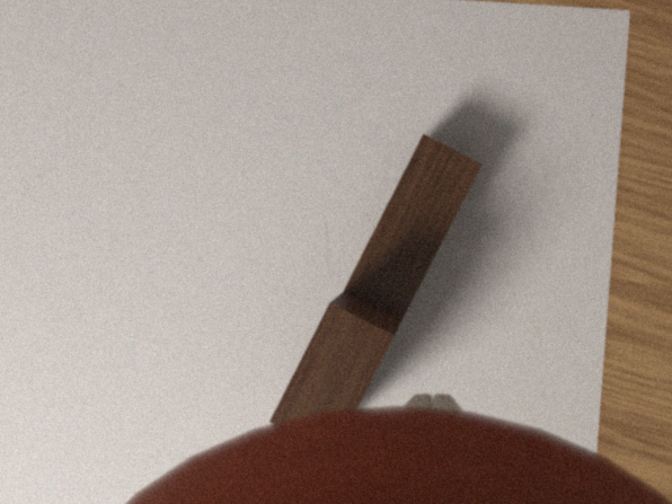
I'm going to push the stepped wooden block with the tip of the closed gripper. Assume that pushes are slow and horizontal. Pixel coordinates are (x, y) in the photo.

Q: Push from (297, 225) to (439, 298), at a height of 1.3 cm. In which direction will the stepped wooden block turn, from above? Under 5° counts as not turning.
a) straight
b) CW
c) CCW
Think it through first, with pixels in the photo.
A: In the photo, it goes mostly right.
The center of mass is at (367, 316).
The push's line passes above the center of mass.
Pushing right, above the center of mass, turns it clockwise.
Answer: b
